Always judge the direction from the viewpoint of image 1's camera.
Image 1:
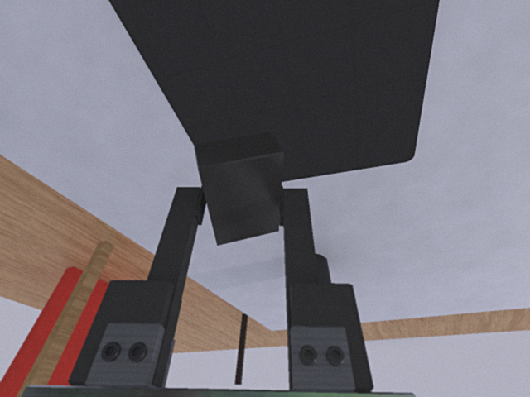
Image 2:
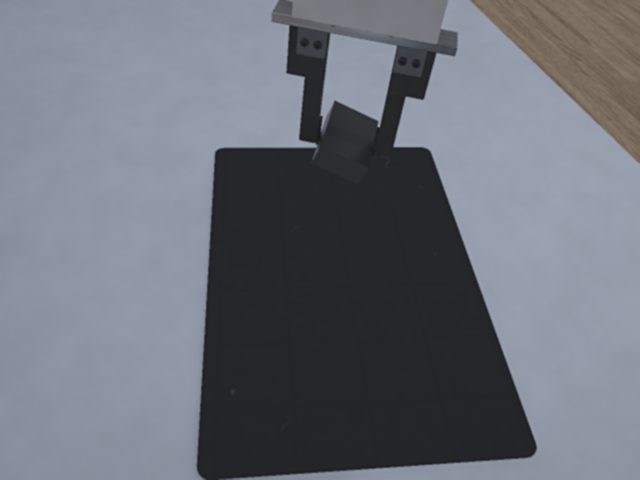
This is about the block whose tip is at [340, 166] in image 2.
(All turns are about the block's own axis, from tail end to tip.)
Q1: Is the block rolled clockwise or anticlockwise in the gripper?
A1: Anticlockwise
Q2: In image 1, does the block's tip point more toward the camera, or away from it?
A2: Away
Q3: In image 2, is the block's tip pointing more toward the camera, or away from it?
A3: Toward
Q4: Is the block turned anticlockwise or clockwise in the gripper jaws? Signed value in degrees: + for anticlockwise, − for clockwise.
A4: 17
